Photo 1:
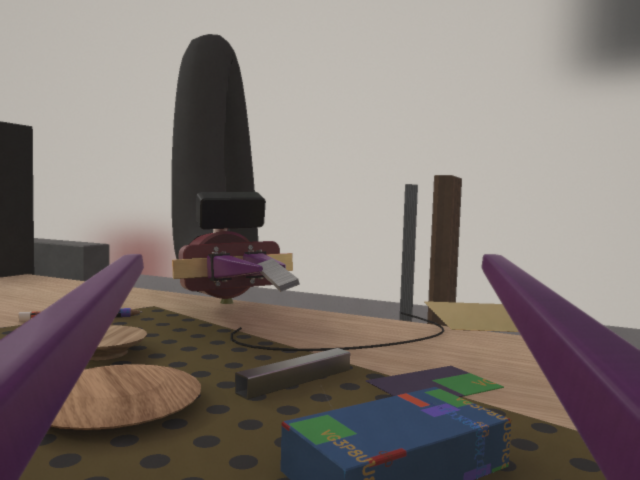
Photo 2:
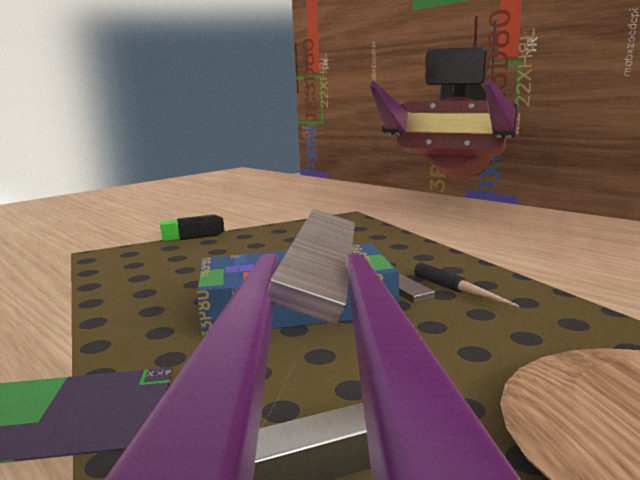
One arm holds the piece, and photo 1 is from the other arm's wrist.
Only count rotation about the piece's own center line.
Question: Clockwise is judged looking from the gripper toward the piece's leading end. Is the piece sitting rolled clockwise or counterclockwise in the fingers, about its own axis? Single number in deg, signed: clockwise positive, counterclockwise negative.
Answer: 18

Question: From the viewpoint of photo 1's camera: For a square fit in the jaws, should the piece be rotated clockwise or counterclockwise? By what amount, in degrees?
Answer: Clockwise, 18 degrees

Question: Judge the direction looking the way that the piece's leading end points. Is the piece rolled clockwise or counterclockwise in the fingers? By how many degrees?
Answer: Clockwise, 18 degrees

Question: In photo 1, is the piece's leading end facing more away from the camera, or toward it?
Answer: Toward
